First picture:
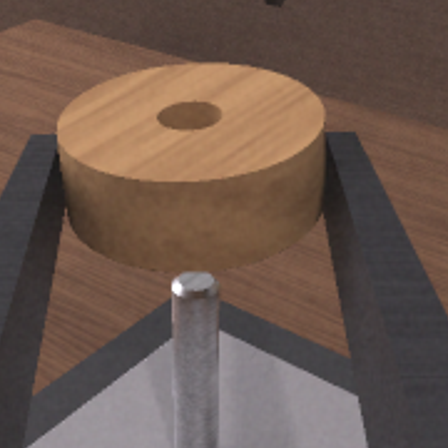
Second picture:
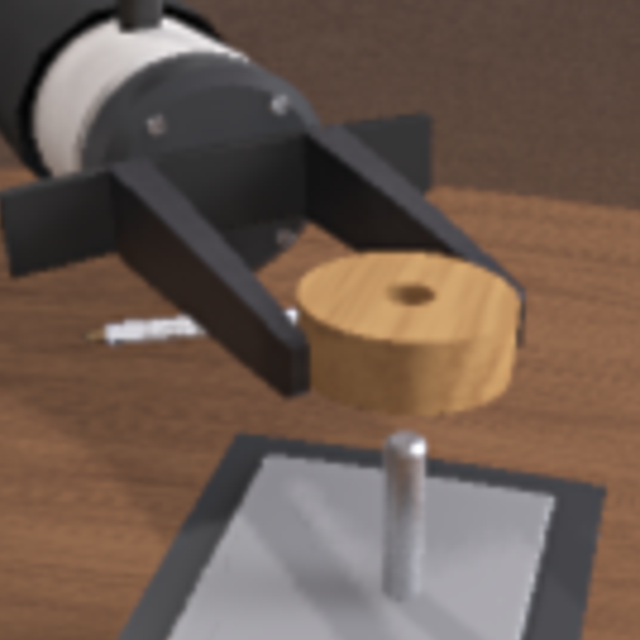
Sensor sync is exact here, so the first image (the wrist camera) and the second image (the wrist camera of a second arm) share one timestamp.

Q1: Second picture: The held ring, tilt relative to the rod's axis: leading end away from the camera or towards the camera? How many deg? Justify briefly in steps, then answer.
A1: If it were straight, the held ring would be seen about 60° from end-on
It's seen about 63° from end-on
Its back end leans 63 - 60 = 3° away from the camera, so its leading end points towards the camera
Final answer: Towards, 3 degrees

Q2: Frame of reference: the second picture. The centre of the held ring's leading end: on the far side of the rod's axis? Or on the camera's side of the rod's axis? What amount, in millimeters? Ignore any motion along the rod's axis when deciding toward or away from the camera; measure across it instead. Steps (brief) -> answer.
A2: The second picture: leading end at (403, 364), rod at (405, 439)
The first picture: leading end at (195, 199), rod at (195, 280)
Let g be the gap along the axis, d the offset away from the second picture's camera, and s the offset to the right in the second picture
s ≈ -0.9 mm
In the second picture it looks 15.5 mm out along the axis: 0.83 g + 0.55 d = 15.5
In the first picture it looks 13.5 mm out along the axis: 0.83 g - 0.5 d + 0.25 s = 13.5
Solving: g = 17.6 mm, d = 1.7 mm
Final answer: Far side, 1.7 mm

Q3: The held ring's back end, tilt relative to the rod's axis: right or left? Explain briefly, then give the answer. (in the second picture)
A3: Leading end at (403, 364)
10 mm back along its center line: (407, 320)
If it were straight, that would be at (405, 321)
The difference has a component of 1.9 px right
At about 5.09 px/mm, that's 1.9 / 5.09 = 0.4 mm
Its back end leans asin(0.4 / 10) = 2° that way, so its leading end points left
Final answer: Right

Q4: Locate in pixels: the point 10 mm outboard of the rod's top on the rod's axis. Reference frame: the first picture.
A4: (195, 232)

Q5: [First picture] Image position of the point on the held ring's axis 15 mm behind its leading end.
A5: (190, 120)

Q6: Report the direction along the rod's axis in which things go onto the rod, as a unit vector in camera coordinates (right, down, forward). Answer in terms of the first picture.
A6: [0.01, 0.90, 0.44]

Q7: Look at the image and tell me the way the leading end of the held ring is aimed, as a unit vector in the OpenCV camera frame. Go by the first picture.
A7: [0.06, 0.89, 0.45]

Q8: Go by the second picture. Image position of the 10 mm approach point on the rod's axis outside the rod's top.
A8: (407, 399)

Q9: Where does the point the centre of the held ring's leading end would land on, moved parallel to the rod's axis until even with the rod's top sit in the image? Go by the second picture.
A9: (401, 435)

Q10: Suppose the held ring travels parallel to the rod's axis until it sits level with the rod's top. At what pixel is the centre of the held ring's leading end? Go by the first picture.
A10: (196, 286)

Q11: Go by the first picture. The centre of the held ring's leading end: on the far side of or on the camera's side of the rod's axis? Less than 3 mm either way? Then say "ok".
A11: ok

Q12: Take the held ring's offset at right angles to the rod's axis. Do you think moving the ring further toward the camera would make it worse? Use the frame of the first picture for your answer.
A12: Yes

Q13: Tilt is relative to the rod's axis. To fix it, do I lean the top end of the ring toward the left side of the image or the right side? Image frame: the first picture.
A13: Right side

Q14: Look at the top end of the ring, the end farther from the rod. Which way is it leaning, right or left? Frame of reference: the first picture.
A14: Left
